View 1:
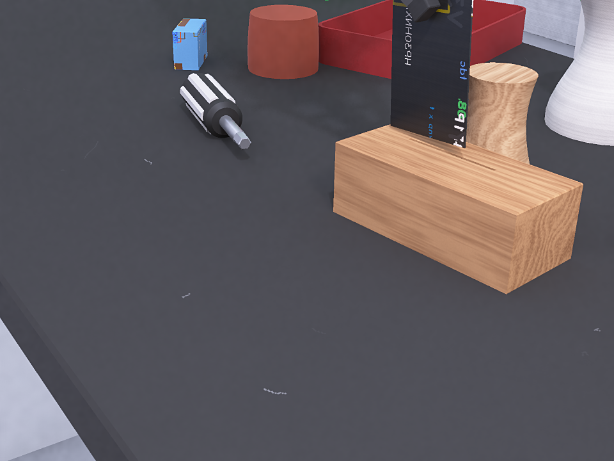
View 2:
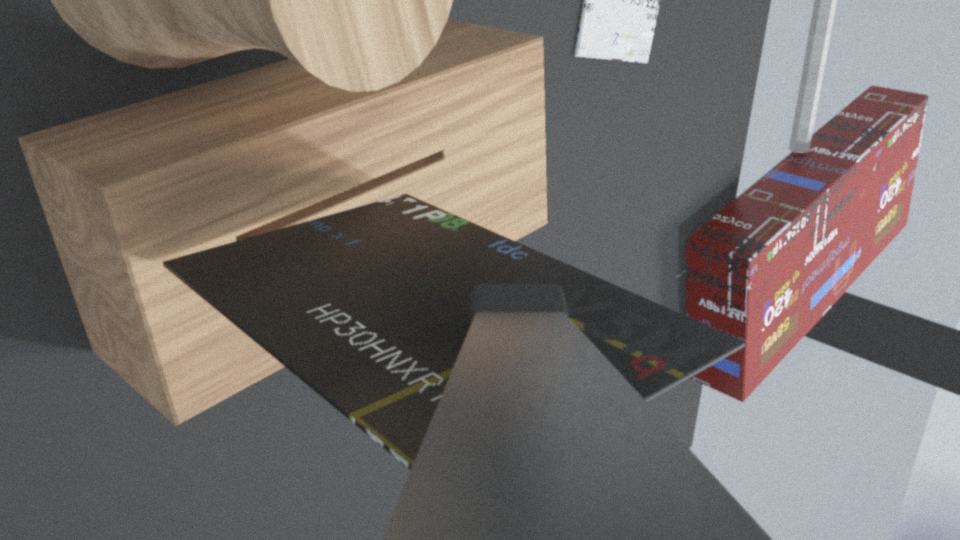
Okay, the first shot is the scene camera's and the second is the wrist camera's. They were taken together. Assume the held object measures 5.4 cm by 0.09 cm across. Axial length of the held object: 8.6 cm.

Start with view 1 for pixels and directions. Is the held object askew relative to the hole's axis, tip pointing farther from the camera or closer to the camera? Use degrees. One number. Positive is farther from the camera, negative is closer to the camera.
-4
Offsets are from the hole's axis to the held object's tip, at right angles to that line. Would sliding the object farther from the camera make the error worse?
Yes
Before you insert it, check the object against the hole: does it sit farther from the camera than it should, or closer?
Farther
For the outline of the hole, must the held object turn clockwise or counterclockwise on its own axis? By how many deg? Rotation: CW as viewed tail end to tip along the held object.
5 degrees counterclockwise
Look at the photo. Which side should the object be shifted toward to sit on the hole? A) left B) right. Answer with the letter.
B
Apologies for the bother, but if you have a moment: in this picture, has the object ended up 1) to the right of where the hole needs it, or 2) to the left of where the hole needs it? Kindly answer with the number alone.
2
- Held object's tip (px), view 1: (426, 136)
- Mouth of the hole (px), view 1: (450, 153)
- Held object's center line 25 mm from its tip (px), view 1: (428, 88)
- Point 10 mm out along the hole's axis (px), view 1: (452, 134)
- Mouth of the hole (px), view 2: (349, 194)
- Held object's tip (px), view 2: (295, 226)
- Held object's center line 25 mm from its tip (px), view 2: (363, 265)
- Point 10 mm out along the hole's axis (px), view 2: (379, 206)
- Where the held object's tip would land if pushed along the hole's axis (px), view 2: (284, 220)
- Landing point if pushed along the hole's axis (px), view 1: (425, 143)
